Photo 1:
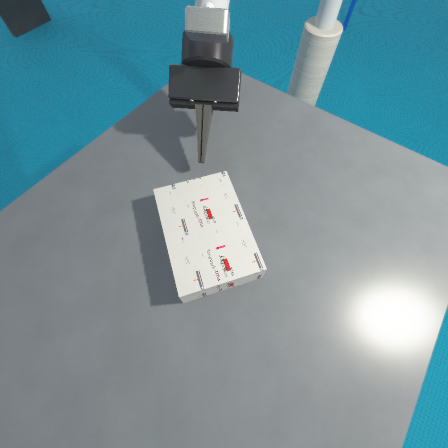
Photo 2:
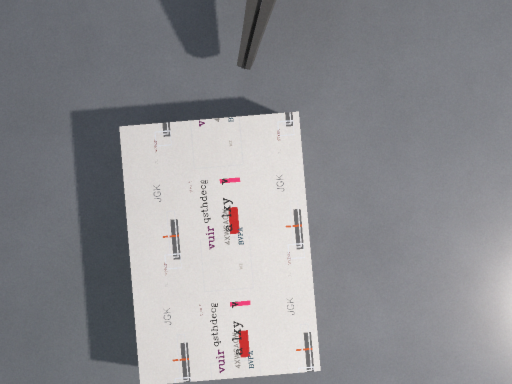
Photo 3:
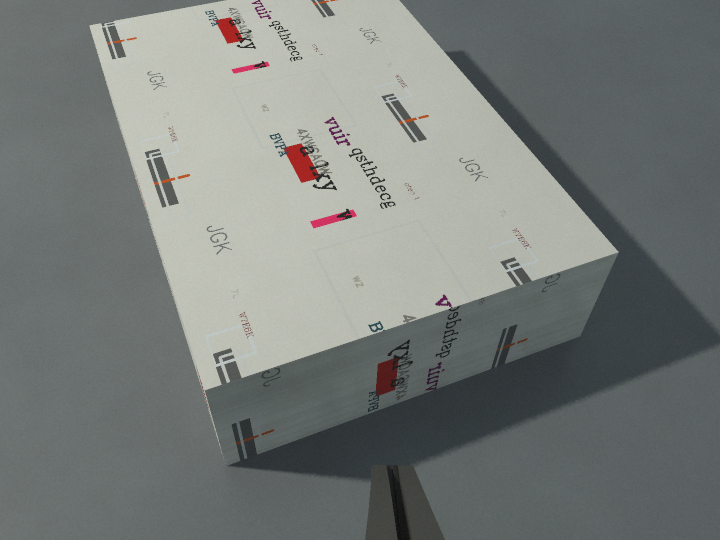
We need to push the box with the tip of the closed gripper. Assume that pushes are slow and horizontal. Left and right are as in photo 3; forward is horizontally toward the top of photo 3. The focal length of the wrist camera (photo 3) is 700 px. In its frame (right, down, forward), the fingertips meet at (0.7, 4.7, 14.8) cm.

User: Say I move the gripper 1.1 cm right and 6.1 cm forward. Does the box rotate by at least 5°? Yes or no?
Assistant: Yes
